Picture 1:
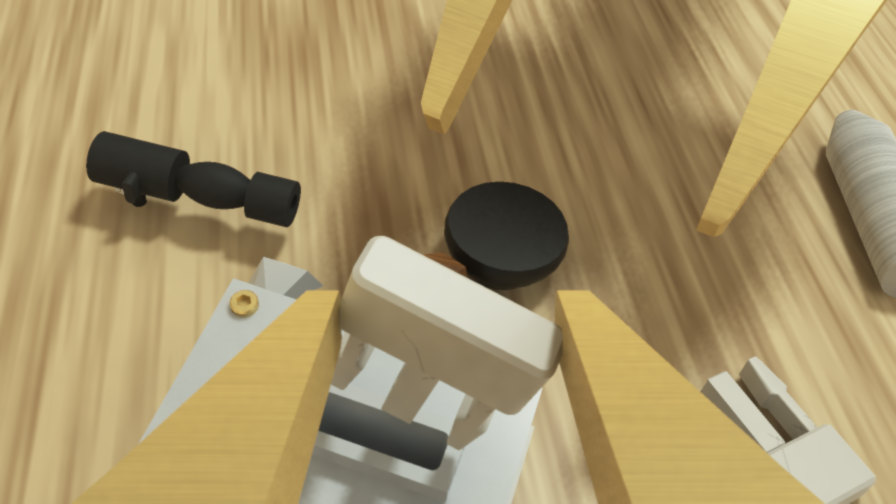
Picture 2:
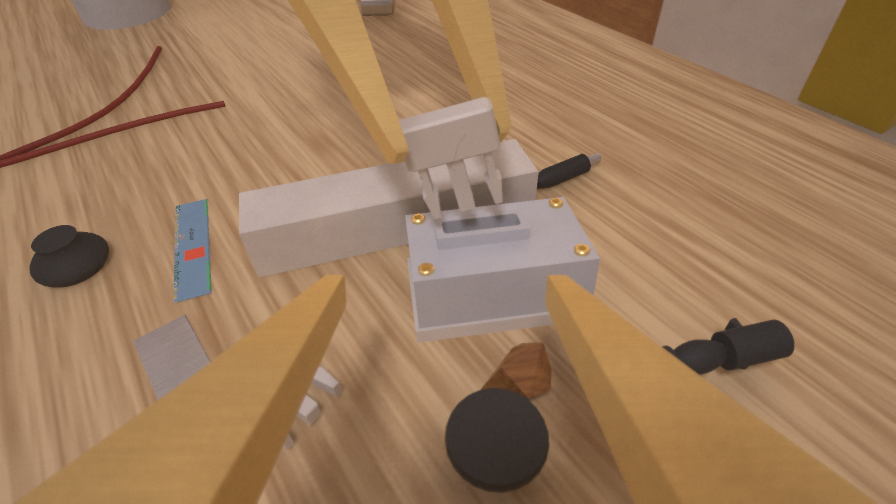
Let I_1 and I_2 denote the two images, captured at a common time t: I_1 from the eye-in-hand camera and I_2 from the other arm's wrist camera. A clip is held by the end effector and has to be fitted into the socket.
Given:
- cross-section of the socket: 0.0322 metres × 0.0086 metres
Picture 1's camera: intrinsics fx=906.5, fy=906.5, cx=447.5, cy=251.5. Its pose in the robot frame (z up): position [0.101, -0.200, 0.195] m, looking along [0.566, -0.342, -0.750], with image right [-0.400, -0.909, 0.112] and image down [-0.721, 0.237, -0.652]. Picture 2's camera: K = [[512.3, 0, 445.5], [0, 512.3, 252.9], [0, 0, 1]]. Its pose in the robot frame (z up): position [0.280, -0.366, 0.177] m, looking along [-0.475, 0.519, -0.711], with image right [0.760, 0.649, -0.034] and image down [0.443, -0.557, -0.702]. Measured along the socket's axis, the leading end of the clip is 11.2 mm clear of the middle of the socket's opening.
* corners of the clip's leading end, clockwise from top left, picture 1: (346, 352), (474, 418), (460, 451), (329, 383)
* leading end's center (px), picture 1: (402, 401)

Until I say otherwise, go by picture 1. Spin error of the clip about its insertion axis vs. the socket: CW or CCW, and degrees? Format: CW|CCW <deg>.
CW 4

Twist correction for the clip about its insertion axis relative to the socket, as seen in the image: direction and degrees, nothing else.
counterclockwise 4°
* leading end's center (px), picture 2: (467, 205)

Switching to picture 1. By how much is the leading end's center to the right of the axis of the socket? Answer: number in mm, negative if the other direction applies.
6

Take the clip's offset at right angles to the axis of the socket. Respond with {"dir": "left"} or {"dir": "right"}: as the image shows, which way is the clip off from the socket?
{"dir": "right"}

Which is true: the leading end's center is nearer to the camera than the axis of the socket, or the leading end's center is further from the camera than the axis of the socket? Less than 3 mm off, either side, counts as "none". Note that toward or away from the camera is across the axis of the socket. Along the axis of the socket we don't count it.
none

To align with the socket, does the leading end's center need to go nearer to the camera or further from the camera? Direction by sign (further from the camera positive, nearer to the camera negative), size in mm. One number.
0
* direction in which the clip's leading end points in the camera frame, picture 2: [0.24, 0.73, 0.64]
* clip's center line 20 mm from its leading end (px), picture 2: (455, 163)
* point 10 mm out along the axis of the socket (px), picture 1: (368, 405)
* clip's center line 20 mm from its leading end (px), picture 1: (429, 358)
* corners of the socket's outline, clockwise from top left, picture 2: (441, 222), (516, 213), (521, 224), (443, 233)
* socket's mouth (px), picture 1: (368, 426)
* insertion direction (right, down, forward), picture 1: [-0.07, 0.56, 0.82]
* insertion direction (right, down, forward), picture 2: [0.05, 0.78, 0.62]

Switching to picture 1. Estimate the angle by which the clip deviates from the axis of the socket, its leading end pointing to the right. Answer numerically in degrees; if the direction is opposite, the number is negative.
-11

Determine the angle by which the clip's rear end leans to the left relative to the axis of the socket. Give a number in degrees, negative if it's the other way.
-11

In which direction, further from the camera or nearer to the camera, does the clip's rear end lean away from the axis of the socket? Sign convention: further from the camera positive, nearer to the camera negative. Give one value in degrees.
-2
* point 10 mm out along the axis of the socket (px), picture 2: (480, 203)
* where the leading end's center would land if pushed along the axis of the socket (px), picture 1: (400, 425)
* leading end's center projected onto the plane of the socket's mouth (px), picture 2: (467, 228)

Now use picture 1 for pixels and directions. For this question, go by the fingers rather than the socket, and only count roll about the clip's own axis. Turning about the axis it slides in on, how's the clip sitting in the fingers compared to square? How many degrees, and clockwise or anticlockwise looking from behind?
23 degrees clockwise
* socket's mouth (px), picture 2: (480, 223)

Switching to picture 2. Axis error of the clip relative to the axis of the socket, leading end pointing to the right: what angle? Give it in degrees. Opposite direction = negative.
11

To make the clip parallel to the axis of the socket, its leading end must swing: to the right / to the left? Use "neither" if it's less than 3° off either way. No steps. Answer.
left

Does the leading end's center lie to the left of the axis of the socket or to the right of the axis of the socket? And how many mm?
5 mm left

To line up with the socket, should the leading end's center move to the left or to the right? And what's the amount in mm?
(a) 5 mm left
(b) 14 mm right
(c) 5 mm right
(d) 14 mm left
c
